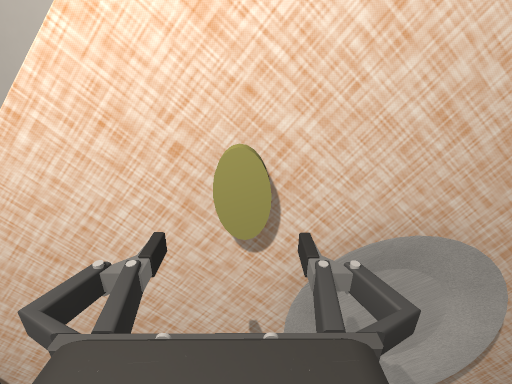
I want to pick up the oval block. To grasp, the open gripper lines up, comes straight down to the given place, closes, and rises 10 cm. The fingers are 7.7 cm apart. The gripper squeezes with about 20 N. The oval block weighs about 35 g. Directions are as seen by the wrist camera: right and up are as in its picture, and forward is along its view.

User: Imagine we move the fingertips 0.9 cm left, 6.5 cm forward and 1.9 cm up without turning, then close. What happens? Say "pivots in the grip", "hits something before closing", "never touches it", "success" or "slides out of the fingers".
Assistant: success
